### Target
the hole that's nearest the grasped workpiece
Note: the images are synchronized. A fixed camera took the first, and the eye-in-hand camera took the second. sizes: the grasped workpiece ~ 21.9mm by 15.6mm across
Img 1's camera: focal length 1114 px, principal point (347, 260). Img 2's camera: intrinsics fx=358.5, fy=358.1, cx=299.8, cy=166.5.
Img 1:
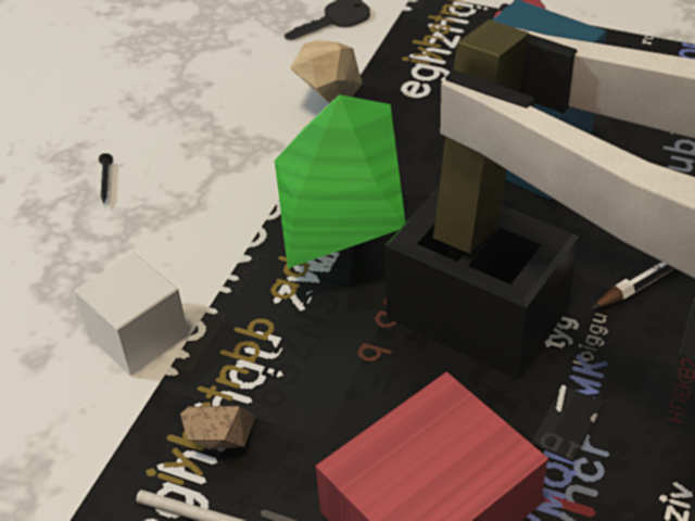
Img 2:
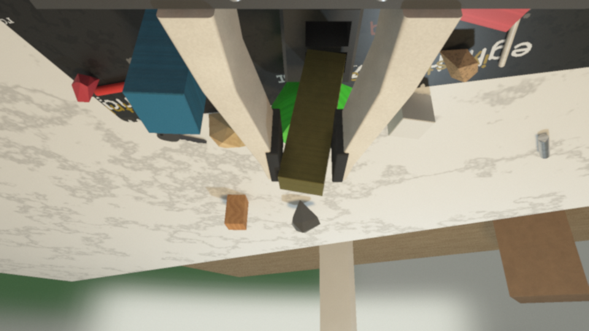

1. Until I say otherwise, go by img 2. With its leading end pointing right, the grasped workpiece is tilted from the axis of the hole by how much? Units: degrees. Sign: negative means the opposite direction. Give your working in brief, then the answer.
Leading end at (325, 60)
50 mm back along its center line: (311, 134)
If it were straight, that would be at (327, 135)
The difference has a component of 16.1 px left
At about 1.92 px/mm, that's 16.1 / 1.92 = 8.4 mm
Its tail end leans asin(8.4 / 50) = 10° that way, so its leading end points right
Answer: 10

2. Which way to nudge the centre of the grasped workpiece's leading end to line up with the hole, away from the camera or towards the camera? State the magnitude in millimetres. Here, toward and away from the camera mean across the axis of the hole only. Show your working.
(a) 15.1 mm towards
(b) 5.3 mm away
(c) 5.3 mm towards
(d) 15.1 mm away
Img 2: leading end at (325, 60), hole at (325, 62)
Img 1: leading end at (465, 232), hole at (453, 233)
Let g be the gap along the axis, d the offset away from img 2's camera, and s the offset to the right in img 2
s ≈ 0.3 mm
In img 2 it looks -1.0 mm out along the axis: 0.75 g + 0.67 d = -1.0
In img 1 it looks 4.7 mm across the axis (right is positive): -0.91 d - 0.42 s = 4.7
Solving: g = 3.4 mm, d = -5.3 mm
Answer: b
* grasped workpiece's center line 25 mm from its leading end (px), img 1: (473, 176)
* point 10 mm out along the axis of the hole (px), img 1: (454, 214)
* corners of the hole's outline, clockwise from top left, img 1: (449, 206), (489, 223), (457, 261), (416, 244)
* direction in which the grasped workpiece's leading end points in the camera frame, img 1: [-0.05, 0.79, 0.61]
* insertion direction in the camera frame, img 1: [0.04, 0.70, 0.72]
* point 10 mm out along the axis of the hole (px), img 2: (325, 76)
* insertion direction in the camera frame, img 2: [0.02, -0.90, 0.43]
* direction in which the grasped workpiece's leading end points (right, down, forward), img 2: [0.18, -0.89, 0.42]
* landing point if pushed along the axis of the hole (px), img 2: (325, 56)
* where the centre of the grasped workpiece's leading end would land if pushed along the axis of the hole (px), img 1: (465, 238)
